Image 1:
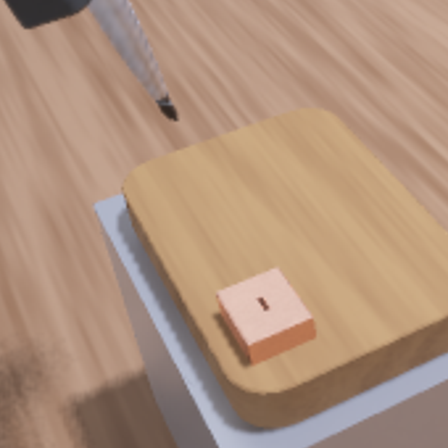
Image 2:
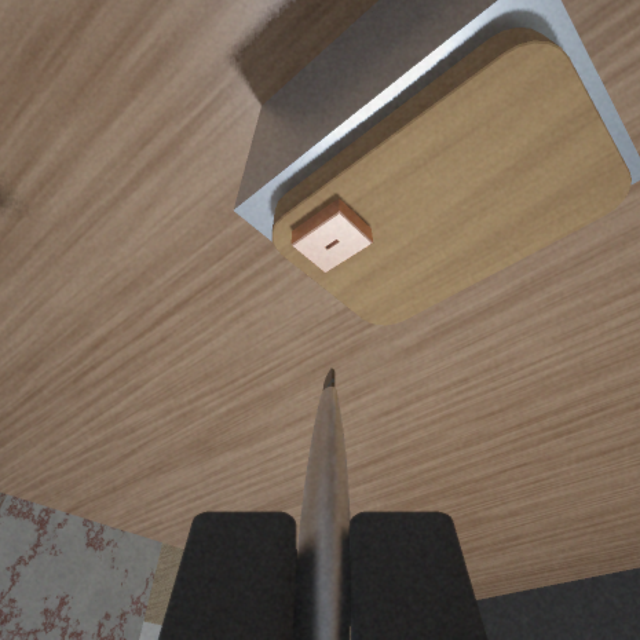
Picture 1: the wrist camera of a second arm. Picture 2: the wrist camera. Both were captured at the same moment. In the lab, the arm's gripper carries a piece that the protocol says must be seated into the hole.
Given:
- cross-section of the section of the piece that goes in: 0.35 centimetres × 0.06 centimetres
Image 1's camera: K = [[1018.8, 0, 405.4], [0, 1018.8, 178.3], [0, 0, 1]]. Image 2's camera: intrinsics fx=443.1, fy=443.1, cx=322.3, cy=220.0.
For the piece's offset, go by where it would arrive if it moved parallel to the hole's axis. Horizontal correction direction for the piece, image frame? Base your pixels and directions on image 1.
right
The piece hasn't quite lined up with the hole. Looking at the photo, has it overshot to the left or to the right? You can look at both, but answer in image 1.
It has overshot to the left.
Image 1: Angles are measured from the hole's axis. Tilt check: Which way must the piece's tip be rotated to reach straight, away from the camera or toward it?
The tip must be rotated 5.2° away from the camera.
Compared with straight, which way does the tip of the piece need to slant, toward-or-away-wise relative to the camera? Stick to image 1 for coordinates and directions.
Away from the camera
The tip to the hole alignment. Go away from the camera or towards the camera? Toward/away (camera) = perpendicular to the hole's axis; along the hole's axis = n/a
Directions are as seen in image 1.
towards
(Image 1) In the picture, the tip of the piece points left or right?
right
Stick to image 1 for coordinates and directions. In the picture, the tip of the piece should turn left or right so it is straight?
left
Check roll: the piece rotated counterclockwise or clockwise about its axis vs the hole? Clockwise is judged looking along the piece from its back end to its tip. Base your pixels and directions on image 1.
counterclockwise
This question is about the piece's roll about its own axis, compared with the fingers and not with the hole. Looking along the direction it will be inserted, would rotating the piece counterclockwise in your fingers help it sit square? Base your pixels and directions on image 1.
Yes
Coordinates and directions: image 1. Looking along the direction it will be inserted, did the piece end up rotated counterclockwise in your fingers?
No
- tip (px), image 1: (173, 119)
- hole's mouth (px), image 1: (263, 303)
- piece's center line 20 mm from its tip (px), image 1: (115, 17)
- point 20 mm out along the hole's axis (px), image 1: (247, 223)
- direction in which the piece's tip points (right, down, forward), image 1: [0.32, 0.76, 0.57]
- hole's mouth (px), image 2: (332, 244)
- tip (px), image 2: (329, 372)
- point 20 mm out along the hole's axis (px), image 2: (333, 304)
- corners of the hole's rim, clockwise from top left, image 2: (324, 247), (336, 239), (339, 241), (327, 249)
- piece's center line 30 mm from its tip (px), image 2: (322, 575)
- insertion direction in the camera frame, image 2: [0.00, -0.61, 0.79]
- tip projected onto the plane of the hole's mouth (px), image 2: (327, 217)
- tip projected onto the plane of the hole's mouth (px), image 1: (217, 303)
